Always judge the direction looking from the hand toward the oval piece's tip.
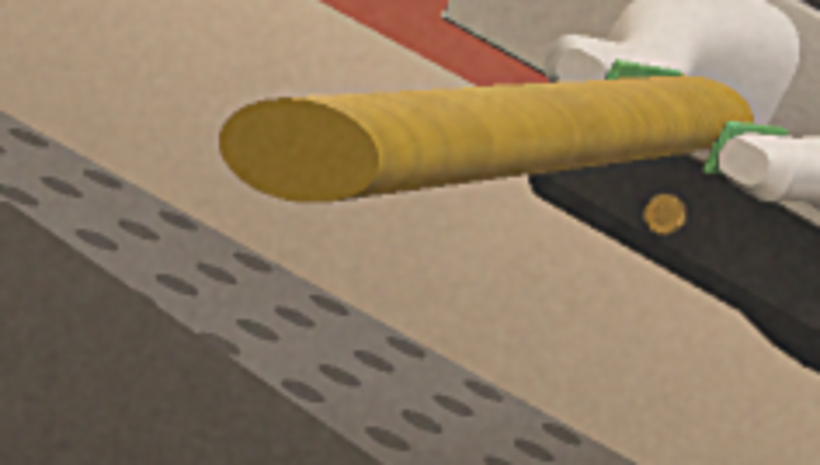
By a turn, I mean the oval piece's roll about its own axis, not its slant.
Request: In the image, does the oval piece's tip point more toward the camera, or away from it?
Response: Toward
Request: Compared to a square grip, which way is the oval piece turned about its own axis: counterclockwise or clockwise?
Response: Clockwise
